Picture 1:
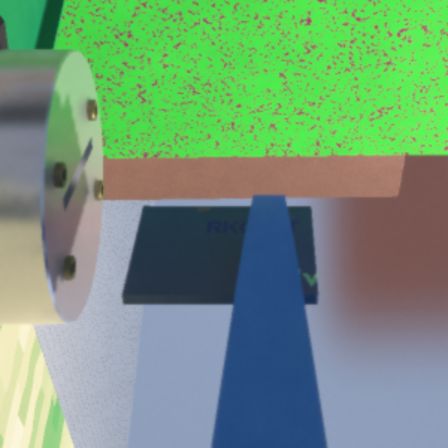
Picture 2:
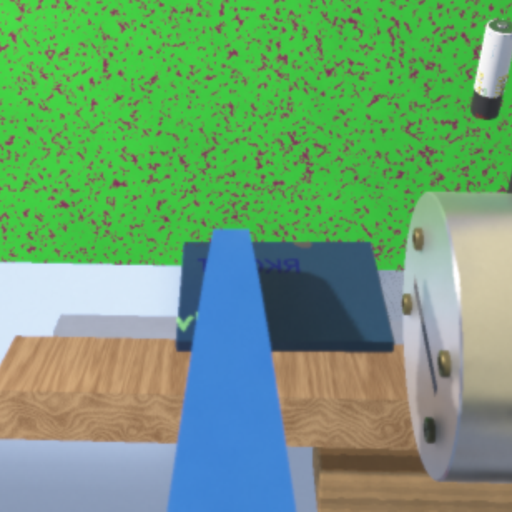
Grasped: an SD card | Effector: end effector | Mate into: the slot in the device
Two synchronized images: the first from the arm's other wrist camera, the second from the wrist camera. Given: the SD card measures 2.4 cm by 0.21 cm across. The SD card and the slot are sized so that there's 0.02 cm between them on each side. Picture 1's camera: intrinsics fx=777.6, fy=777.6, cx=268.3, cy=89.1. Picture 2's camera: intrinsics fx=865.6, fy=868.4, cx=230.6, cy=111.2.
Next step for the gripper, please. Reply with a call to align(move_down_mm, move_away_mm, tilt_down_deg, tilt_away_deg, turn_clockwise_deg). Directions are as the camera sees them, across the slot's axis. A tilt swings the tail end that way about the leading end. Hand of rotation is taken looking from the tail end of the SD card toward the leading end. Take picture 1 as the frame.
align(-14.0, -3.2, -1, 1, 8)
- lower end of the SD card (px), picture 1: [133, 251]
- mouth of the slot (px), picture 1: [79, 171]
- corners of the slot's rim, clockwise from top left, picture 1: [91, 136], [92, 148], [64, 212], [63, 198]
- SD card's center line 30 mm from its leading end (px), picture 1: [303, 251]
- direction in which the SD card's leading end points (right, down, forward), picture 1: [-1.00, 0.00, 0.00]
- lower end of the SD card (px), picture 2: [381, 293]
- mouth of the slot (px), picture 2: [424, 332]
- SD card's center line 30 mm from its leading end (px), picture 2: [192, 292]
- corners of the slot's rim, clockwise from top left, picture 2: [415, 274], [437, 387], [435, 397], [413, 284]
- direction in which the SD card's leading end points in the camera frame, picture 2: [1.00, 0.00, 0.00]
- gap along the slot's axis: 9.1 mm
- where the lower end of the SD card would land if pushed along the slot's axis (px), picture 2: [439, 294]
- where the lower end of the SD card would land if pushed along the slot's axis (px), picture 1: [81, 252]
